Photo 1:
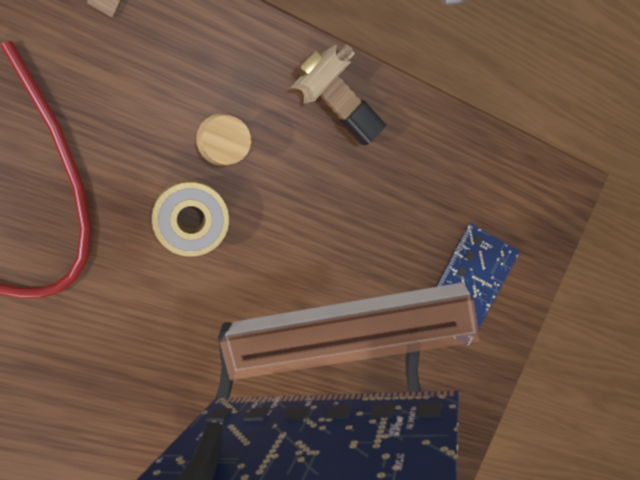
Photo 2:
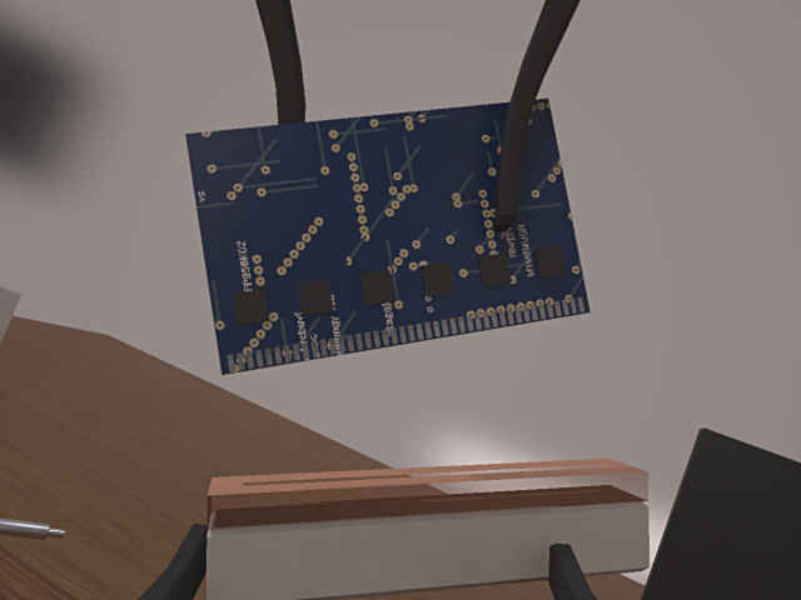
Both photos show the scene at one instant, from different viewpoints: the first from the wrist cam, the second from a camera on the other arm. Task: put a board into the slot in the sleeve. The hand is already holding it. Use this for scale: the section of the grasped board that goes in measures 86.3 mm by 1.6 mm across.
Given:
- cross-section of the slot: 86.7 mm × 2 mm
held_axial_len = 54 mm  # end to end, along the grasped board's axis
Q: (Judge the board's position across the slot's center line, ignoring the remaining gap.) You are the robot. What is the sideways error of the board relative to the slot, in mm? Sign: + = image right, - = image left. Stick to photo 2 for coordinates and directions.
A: -4 mm

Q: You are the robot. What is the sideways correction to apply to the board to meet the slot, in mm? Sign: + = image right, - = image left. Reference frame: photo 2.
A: +4 mm

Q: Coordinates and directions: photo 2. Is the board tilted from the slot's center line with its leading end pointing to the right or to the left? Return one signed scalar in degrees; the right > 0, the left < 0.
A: 10

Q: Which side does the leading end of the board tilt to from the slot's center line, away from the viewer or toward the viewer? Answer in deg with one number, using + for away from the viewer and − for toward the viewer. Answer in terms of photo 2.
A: -1

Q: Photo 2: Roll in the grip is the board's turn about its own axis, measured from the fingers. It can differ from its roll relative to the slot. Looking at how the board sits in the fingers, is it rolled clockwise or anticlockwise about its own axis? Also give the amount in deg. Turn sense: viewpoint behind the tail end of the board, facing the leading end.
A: anticlockwise, 14°

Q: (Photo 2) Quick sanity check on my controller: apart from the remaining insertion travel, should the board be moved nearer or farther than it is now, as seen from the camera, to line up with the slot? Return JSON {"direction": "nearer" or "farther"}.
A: {"direction": "farther"}

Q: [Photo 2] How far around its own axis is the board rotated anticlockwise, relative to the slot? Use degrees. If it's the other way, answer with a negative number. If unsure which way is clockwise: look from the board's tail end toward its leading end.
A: -2

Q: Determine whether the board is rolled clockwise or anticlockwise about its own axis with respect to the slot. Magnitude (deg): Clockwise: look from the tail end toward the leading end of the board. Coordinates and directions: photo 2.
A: clockwise, 2°
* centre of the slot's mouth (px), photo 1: x=346, y=341
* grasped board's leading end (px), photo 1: x=328, y=396
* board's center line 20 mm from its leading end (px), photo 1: x=312, y=426
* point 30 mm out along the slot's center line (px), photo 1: x=342, y=377
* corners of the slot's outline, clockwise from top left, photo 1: x=245, y=355, x=452, y=322, x=452, y=327, x=246, y=360
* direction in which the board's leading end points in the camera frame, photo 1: [0.27, -0.18, 0.95]
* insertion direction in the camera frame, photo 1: [0.10, -0.22, 0.97]
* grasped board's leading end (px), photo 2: x=415, y=342
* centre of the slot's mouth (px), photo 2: x=434, y=474
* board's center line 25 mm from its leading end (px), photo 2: x=397, y=235
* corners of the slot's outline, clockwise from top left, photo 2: x=253, y=482, x=592, y=465, x=596, y=467, x=253, y=484
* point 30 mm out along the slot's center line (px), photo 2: x=433, y=347
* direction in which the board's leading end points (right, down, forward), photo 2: [0.17, 0.98, -0.07]
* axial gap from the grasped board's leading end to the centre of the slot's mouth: 31 mm
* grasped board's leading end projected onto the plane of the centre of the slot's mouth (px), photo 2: x=416, y=481
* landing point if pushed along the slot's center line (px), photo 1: x=334, y=356

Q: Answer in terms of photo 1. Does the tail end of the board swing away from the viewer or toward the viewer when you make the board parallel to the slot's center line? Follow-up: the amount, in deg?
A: away, 1°

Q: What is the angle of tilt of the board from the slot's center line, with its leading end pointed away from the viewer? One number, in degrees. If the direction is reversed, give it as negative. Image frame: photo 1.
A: 1
